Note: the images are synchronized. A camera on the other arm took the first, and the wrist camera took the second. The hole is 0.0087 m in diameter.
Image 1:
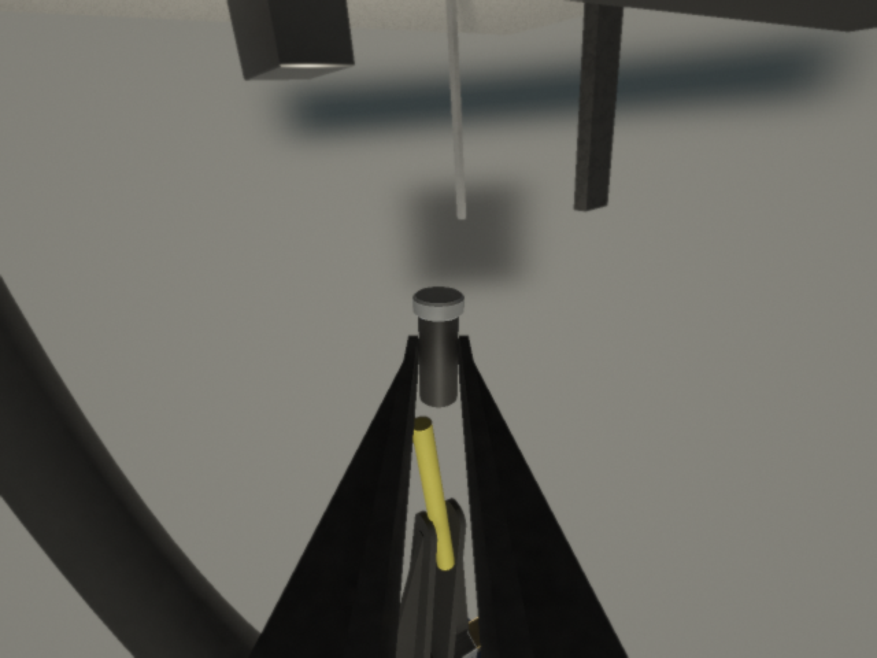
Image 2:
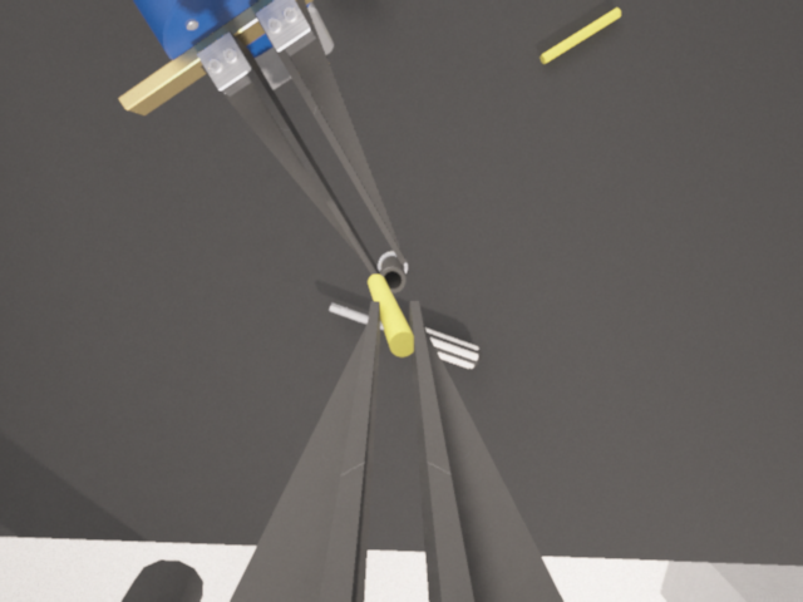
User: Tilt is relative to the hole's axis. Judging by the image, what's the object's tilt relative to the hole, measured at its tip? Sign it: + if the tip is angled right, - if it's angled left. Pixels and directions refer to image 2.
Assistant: -8°

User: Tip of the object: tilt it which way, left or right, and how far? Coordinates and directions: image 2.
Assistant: 8° to the right

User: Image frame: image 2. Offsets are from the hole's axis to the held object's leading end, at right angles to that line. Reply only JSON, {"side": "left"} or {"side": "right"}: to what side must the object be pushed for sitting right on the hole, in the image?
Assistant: {"side": "right"}

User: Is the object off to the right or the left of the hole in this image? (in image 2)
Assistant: The left

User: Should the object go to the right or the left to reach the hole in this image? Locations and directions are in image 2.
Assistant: The right
